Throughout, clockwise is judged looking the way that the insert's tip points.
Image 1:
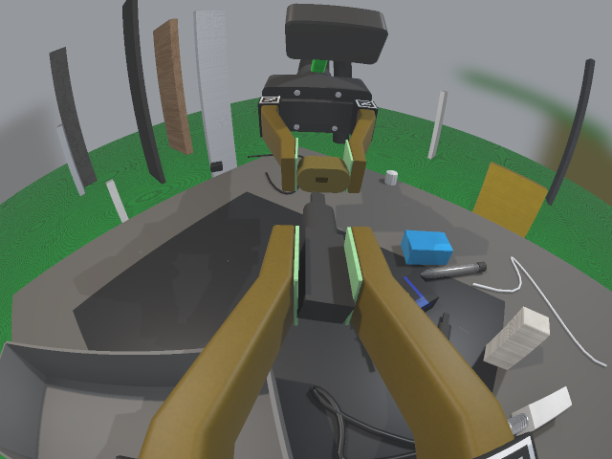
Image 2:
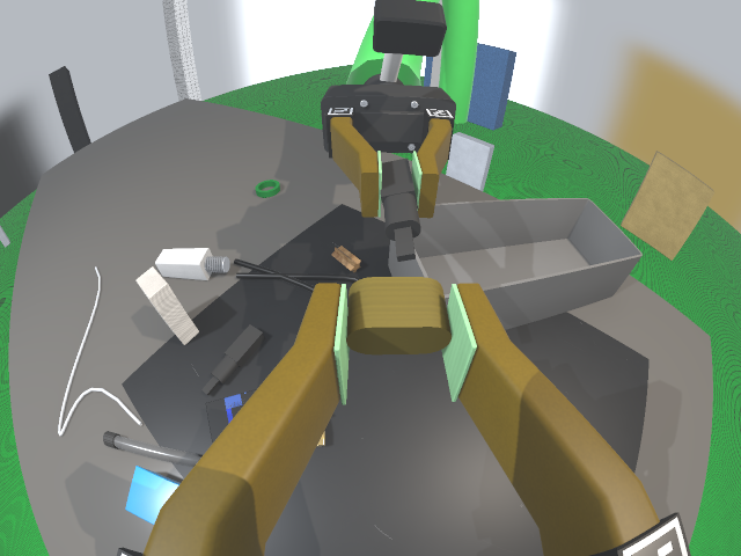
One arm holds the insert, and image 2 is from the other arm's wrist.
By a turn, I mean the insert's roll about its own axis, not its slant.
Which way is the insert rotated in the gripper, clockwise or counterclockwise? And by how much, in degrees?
14° clockwise
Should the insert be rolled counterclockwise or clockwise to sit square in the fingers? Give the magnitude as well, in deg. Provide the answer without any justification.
14° counterclockwise
